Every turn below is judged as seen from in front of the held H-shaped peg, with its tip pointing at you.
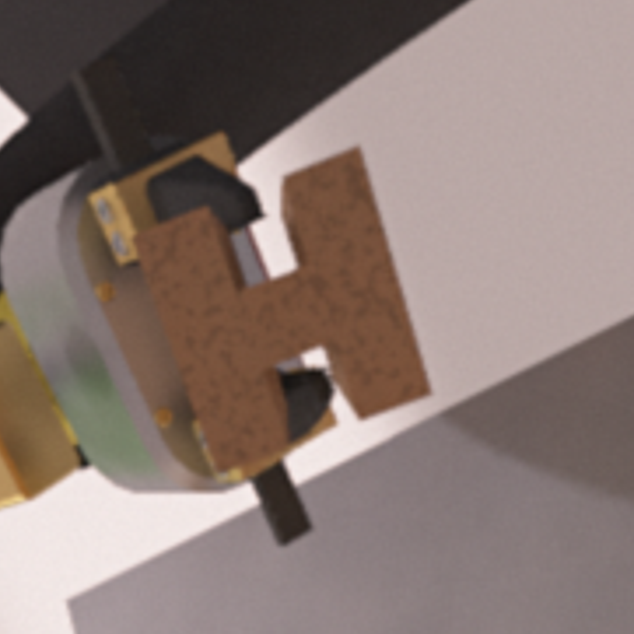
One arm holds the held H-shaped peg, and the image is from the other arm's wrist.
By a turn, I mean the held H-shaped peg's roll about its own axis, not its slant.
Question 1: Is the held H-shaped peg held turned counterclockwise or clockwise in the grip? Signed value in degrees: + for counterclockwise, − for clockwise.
-4
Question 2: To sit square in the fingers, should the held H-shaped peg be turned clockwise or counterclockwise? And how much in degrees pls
4° counterclockwise
